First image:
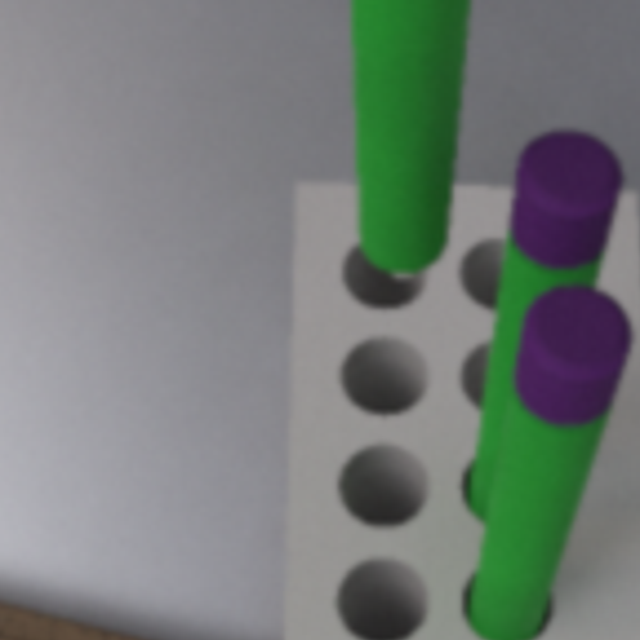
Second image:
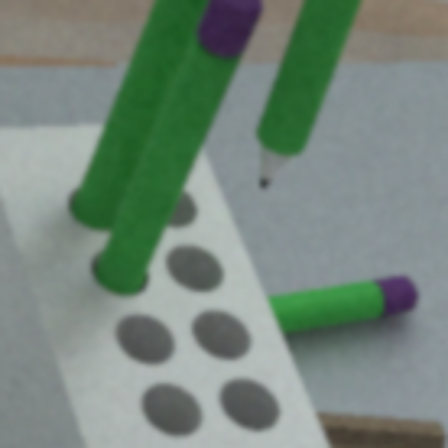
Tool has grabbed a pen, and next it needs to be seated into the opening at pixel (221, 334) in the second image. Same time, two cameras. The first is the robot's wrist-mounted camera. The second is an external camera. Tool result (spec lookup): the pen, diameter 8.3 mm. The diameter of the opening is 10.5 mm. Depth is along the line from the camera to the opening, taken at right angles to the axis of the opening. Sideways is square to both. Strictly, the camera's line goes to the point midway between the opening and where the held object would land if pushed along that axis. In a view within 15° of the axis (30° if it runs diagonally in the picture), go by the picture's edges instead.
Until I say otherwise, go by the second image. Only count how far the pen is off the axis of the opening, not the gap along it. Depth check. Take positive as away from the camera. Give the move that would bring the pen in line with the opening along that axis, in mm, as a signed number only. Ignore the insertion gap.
-2.8
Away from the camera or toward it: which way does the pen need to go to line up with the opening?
toward
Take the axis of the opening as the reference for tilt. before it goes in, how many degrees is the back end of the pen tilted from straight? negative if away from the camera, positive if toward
-4.6°
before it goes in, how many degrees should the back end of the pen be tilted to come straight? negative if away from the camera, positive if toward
+4.6°
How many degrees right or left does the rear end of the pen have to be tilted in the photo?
3.7° right.
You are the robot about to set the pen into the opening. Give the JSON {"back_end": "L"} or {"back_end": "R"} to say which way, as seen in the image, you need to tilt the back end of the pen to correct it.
{"back_end": "R"}
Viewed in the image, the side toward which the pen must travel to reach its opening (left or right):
Right
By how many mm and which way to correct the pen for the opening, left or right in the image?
4.3 mm right
